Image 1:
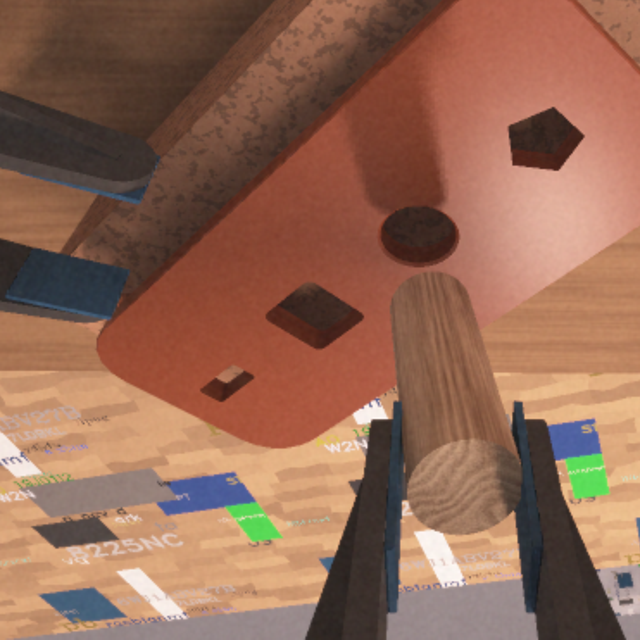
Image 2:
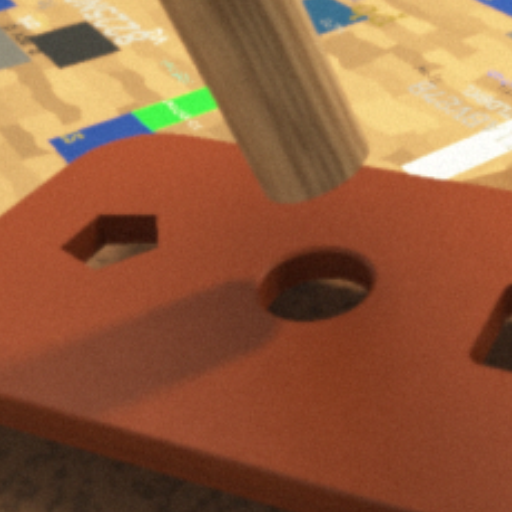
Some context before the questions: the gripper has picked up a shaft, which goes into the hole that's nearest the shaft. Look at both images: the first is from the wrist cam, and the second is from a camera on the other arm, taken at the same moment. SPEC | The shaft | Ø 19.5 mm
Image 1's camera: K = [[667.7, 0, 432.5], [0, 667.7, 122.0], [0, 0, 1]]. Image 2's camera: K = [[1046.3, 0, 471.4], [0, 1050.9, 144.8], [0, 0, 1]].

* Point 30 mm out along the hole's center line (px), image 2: (294, 133)
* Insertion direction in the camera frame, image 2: [0.04, 0.86, 0.50]
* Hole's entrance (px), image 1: (418, 237)
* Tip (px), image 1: (430, 307)
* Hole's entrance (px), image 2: (315, 281)
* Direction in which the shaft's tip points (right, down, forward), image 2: [0.33, 0.81, 0.49]
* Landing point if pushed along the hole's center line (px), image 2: (329, 266)
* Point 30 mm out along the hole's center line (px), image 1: (416, 328)
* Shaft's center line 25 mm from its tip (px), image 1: (443, 374)
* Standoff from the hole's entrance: 21 mm
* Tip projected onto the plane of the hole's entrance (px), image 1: (430, 247)
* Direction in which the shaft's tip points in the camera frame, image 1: [-0.11, -0.28, 0.95]
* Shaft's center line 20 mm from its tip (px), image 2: (265, 67)
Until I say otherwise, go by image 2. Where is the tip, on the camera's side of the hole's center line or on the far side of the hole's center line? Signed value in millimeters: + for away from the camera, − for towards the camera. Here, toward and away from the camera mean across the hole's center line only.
+4
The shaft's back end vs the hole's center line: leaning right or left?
Left
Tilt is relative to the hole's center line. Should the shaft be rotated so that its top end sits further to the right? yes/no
yes
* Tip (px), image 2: (316, 167)
